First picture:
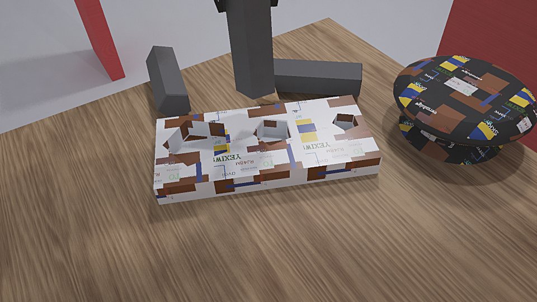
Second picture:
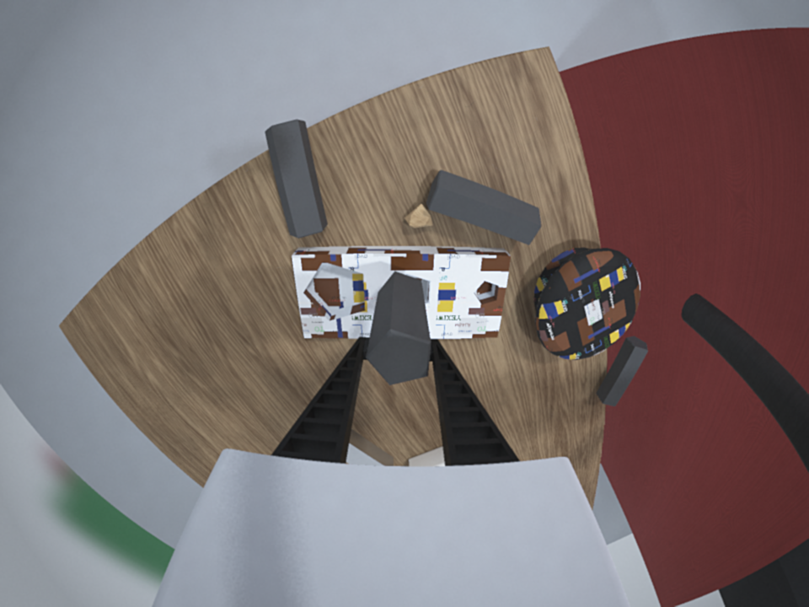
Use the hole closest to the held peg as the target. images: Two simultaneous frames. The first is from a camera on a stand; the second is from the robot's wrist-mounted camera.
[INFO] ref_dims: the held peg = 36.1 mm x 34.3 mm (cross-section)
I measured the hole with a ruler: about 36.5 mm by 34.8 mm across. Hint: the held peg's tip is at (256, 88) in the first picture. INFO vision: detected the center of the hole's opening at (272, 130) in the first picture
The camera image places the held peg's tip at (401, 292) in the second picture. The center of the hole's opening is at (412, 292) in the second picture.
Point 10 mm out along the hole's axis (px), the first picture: (272, 123)
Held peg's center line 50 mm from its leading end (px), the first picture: (252, 38)
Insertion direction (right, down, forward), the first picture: [0.03, 0.69, 0.72]
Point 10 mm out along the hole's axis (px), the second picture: (413, 297)
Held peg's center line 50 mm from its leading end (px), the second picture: (401, 319)
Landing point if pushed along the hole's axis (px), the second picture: (401, 274)
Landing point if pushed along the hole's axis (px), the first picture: (258, 119)

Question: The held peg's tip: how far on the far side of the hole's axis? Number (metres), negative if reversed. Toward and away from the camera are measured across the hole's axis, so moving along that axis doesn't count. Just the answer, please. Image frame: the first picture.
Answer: +0.0172

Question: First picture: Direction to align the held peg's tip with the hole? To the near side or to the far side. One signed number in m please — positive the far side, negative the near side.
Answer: -0.0172

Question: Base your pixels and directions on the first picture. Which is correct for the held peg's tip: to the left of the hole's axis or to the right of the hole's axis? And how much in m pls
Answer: Left, 0.0132 m

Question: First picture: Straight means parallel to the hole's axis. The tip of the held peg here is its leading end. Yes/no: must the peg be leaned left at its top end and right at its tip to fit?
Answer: no

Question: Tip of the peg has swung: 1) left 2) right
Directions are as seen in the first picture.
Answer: 2

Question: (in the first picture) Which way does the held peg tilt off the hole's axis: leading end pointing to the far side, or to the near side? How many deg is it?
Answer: Near side, 4 degrees

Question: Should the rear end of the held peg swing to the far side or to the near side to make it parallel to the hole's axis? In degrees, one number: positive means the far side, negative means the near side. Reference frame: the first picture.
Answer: -4

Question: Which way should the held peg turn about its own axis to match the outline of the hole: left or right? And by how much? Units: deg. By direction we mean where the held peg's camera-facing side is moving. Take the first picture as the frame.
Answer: Right, 1 degree

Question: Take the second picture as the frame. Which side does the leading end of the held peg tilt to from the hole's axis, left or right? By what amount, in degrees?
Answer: Right, 1 degree
